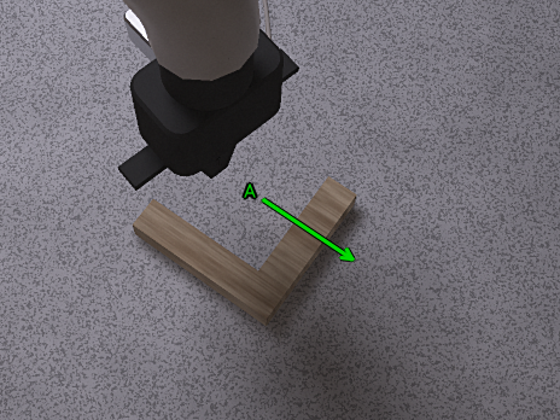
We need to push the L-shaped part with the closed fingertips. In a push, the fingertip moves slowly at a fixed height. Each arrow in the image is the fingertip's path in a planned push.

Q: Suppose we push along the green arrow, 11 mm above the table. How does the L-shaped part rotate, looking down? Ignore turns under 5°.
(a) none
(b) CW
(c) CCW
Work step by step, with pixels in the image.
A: The push goes from (263, 200) to (352, 258).
In the image, it goes mostly right.
The center of mass is at (251, 250).
The push's line passes above the center of mass.
Pushing right, above the center of mass, turns it clockwise.
Answer: b
